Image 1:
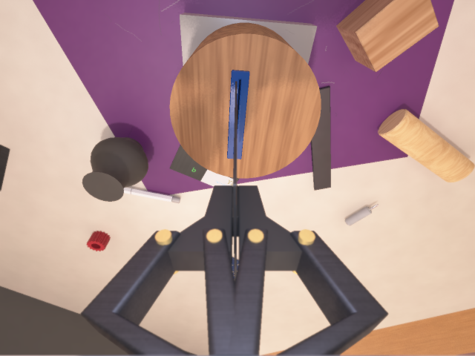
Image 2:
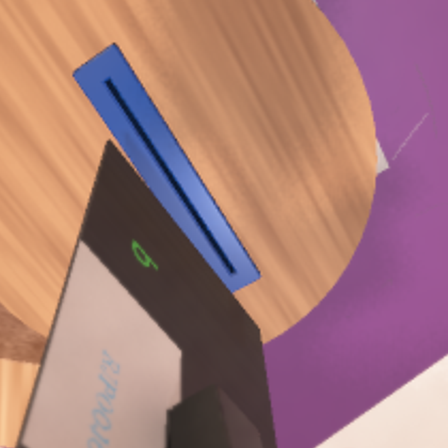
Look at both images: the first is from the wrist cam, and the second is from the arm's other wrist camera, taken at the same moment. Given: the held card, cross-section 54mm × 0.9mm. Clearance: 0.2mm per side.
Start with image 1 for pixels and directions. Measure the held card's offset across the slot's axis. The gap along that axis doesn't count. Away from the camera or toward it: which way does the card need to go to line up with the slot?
away

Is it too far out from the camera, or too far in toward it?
Too far in toward the camera, 5.3 mm.

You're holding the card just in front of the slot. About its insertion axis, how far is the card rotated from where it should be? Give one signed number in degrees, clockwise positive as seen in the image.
-4°

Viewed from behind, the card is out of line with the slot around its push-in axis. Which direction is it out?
Counterclockwise
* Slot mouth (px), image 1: (237, 120)
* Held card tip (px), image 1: (236, 127)
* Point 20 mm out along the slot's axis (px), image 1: (237, 134)
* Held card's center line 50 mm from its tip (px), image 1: (235, 178)
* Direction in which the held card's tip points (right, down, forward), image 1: [0.00, -0.62, 0.78]
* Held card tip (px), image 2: (190, 243)
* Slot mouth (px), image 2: (175, 186)
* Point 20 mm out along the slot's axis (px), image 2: (174, 223)
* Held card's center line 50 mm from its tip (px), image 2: (189, 392)
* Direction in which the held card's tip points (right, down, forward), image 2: [0.00, -0.62, 0.78]
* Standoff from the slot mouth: 21.1 mm
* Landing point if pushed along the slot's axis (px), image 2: (190, 202)
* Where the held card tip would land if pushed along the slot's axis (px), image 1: (236, 113)
